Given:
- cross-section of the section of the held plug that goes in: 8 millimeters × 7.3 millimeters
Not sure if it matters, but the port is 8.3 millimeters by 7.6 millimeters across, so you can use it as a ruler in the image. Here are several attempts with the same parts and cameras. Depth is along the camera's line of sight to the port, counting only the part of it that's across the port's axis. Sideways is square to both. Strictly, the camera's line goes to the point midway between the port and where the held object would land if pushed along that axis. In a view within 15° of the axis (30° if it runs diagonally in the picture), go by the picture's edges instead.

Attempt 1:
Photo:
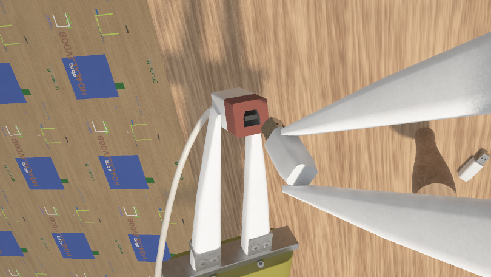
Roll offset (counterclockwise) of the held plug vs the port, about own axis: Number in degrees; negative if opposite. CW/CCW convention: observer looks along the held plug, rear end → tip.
-31.2

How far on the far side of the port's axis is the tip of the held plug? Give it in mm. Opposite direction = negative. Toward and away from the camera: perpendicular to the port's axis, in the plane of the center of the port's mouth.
2

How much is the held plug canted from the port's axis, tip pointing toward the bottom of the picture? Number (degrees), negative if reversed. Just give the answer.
-19.0
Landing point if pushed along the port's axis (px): (256, 116)
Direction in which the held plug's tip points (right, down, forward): [-0.31, -0.61, 0.73]

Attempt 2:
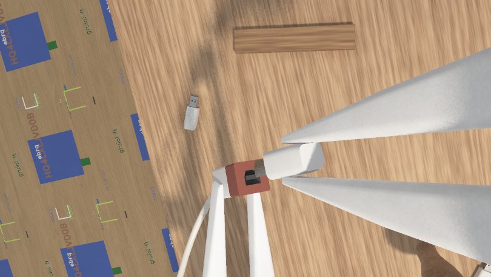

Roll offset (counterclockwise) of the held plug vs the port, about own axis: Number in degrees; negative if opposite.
1.0

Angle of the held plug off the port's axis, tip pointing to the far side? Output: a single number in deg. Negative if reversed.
-7.3

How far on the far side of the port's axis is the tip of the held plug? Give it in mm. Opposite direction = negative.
-5
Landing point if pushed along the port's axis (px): (241, 173)
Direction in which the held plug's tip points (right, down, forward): [-0.53, 0.12, 0.84]

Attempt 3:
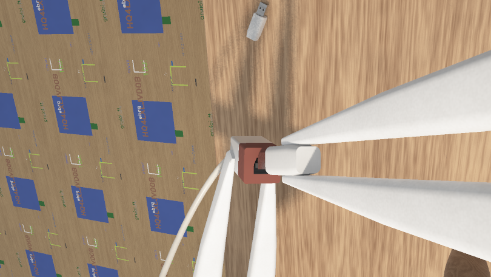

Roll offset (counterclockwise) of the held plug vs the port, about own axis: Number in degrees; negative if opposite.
-0.9

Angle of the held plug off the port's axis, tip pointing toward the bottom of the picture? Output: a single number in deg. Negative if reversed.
11.4

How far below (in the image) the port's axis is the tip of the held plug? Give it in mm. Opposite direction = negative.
-3

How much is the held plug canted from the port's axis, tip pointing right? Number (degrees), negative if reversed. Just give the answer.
-11.7
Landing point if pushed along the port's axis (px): (264, 160)
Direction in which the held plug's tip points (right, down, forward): [-0.44, -0.01, 0.90]

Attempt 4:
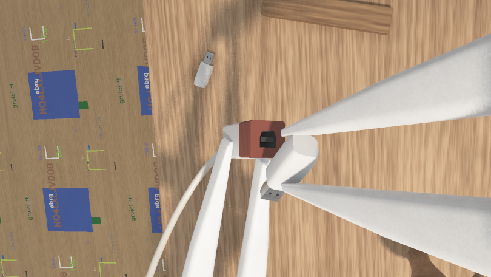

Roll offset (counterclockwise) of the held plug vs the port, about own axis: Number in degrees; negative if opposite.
-11.7

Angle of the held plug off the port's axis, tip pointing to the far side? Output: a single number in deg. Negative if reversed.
-1.2

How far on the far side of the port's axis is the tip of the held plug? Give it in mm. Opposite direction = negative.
-1

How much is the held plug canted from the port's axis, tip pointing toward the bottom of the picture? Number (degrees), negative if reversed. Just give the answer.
33.3
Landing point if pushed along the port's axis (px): (264, 193)
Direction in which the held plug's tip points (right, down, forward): [-0.39, 0.54, 0.75]

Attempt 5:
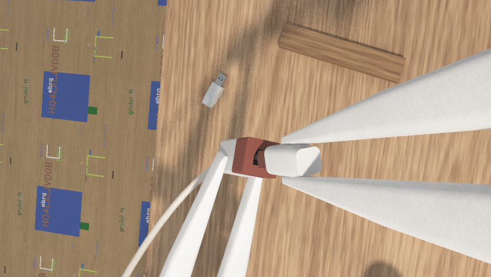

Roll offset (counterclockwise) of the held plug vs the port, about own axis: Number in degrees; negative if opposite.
20.0

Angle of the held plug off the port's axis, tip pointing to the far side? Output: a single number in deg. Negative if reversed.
-0.9

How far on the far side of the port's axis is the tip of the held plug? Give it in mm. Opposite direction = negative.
0

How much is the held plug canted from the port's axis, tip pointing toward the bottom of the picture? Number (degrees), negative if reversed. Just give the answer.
-2.8
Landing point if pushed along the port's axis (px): (262, 157)
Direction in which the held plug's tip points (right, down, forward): [-0.45, -0.06, 0.89]

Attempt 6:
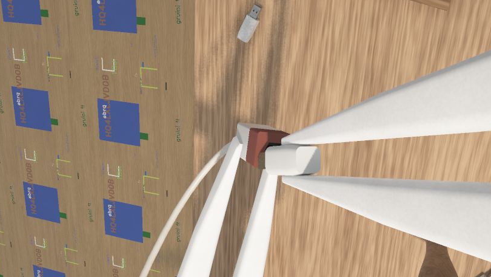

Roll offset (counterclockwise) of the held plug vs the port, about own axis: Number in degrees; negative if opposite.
4.5

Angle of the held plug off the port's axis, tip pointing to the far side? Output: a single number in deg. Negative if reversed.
-0.7

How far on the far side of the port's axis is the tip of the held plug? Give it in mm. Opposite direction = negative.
-2

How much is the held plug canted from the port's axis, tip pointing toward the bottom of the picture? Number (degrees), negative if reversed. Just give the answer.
13.5
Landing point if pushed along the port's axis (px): (264, 160)
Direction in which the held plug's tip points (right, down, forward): [-0.44, -0.01, 0.90]

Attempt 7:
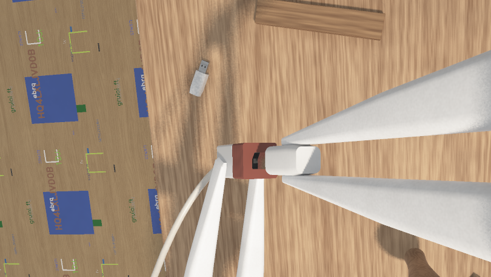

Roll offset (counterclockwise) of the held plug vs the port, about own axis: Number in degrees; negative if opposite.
0.0

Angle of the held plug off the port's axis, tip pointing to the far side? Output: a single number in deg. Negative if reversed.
0.0

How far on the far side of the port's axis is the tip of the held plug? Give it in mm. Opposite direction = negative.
0

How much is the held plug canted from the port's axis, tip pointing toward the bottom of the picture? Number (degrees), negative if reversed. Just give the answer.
0.0
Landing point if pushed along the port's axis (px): (260, 160)
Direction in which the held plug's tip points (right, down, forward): [-0.44, -0.01, 0.90]
